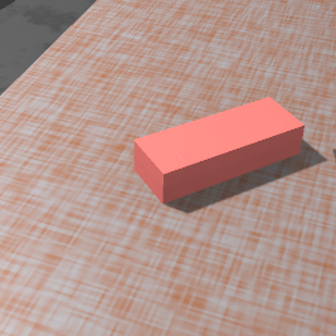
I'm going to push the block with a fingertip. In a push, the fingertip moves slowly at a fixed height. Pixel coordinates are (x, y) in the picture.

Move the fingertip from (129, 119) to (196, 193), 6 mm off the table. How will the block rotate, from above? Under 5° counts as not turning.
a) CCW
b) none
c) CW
a
